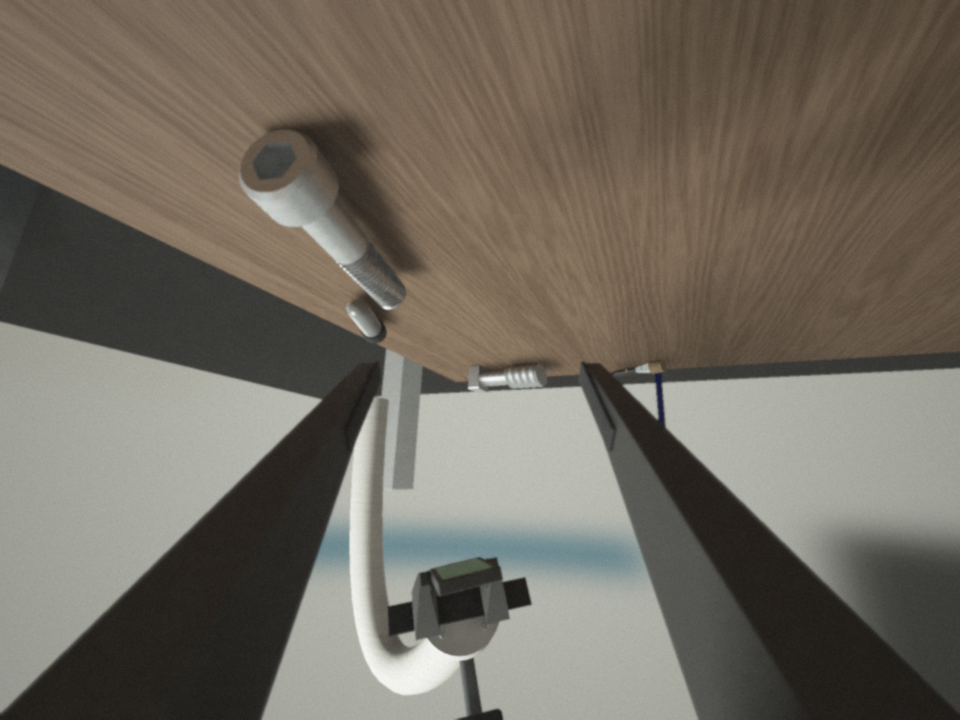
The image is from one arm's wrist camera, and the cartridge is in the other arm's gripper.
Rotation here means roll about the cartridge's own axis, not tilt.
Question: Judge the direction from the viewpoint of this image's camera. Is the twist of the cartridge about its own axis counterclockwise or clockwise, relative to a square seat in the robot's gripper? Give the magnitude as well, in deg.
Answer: counterclockwise, 1.6°

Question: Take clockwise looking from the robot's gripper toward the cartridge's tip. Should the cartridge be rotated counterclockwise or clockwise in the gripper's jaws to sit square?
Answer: counterclockwise
